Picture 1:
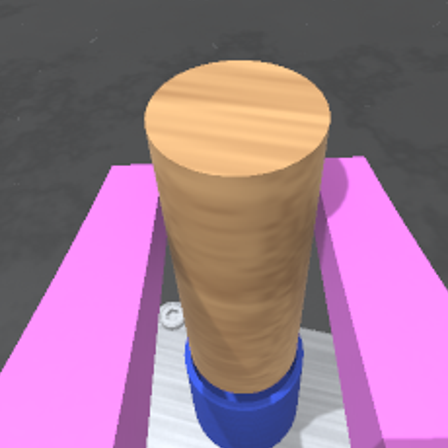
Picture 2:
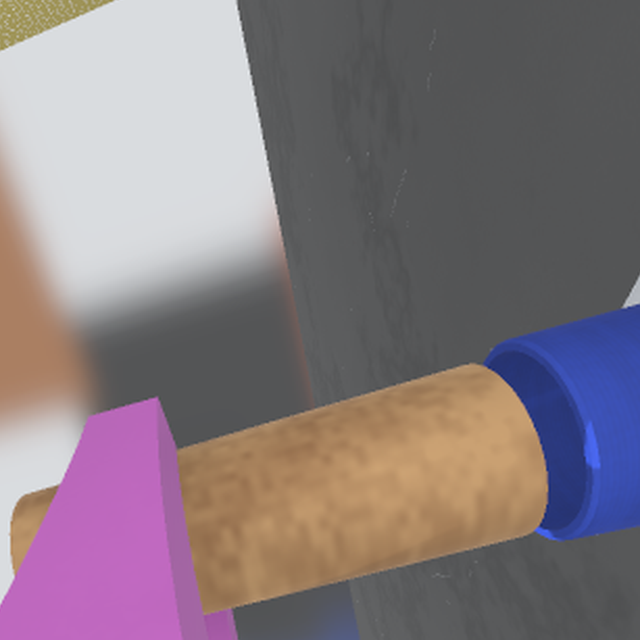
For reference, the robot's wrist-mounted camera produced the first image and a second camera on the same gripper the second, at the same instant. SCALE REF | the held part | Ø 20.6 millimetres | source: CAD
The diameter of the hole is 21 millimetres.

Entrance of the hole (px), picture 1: (243, 347)
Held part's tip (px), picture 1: (243, 337)
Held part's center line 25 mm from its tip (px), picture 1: (241, 263)
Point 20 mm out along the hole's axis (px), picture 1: (241, 288)
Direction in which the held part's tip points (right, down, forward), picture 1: [0.03, 0.72, 0.69]
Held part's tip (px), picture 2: (487, 450)
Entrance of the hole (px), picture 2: (523, 441)
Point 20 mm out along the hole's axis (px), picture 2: (346, 483)
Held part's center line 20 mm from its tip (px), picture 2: (316, 496)
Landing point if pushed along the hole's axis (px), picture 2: (524, 442)
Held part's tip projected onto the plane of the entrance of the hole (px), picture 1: (243, 347)

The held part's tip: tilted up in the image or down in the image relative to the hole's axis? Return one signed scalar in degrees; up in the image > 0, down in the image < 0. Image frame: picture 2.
2

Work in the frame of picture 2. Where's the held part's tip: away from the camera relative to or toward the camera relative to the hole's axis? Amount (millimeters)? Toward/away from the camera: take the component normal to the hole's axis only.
0.0 mm

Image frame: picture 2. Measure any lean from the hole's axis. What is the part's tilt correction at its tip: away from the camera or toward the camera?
The tip needs 3° toward the camera.
